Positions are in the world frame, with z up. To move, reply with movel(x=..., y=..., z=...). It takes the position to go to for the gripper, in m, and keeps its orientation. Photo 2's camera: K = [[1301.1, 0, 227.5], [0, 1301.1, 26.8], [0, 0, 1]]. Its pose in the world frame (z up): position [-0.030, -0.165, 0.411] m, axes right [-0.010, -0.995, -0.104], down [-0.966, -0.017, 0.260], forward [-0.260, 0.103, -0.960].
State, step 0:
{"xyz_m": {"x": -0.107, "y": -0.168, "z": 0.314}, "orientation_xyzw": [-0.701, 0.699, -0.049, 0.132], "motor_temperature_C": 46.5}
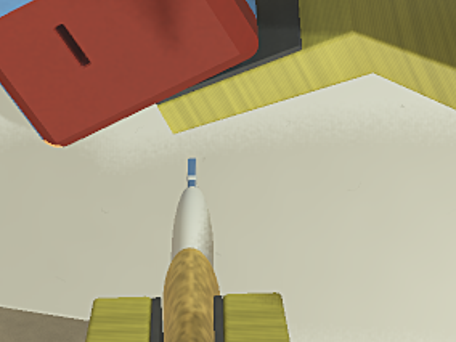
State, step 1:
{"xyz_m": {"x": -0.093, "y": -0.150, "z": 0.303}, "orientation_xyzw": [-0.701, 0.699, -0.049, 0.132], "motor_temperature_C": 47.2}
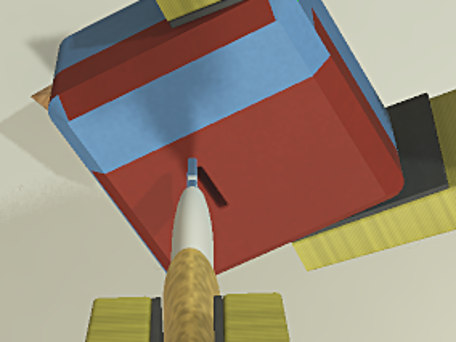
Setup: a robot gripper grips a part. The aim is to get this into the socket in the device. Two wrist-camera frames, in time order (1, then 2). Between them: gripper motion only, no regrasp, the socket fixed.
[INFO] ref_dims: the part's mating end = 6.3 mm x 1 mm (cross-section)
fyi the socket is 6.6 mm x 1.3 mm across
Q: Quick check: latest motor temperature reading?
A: 47.2 C
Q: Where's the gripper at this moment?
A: {"x": -0.093, "y": -0.150, "z": 0.303}
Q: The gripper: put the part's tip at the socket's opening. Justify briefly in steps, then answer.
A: Now at {"x": -0.093, "y": -0.150, "z": 0.303}
Move by {"x": -0.002, "y": -0.001, "z": -0.004}
x: -0.093 - 0.002 = -0.095
y: -0.150 - 0.001 = -0.151
z: 0.303 - 0.004 = 0.299
Answer: movel(x=-0.095, y=-0.151, z=0.299)
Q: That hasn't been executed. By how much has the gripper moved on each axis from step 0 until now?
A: {"x": 0.014, "y": 0.018, "z": -0.011}
